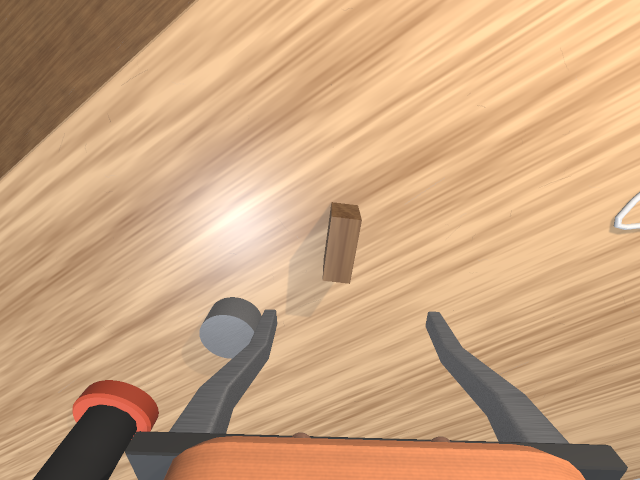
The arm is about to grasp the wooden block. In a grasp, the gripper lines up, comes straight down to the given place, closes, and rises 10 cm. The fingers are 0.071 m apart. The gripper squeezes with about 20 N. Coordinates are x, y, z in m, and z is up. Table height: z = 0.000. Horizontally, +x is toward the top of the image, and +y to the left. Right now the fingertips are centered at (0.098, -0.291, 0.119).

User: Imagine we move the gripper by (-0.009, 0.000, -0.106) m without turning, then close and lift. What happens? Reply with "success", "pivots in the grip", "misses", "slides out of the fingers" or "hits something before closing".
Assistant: success

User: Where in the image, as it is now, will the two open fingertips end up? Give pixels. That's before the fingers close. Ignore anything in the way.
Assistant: (299, 240) and (387, 241)

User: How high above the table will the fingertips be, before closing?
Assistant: 0.013 m

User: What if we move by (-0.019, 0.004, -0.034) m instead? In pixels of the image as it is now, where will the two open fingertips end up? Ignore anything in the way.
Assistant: (280, 304) and (397, 306)

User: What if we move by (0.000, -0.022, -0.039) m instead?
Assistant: (323, 275) and (444, 276)
